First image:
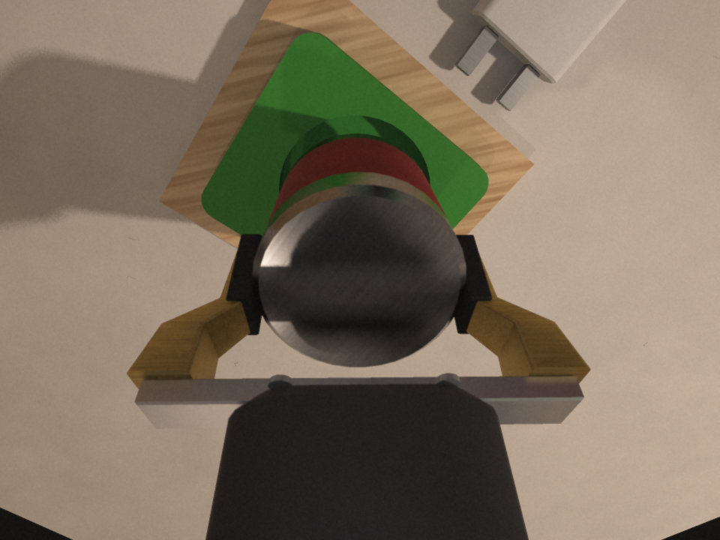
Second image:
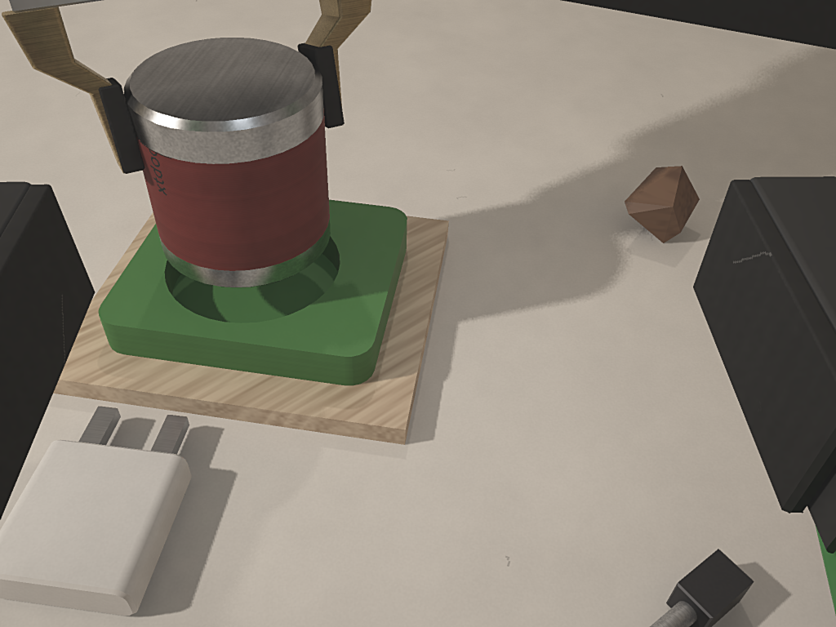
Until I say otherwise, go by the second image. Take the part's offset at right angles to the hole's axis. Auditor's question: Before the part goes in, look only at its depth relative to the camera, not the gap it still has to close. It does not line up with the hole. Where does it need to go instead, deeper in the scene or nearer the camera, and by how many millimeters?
Nearer the camera, 1.8 mm
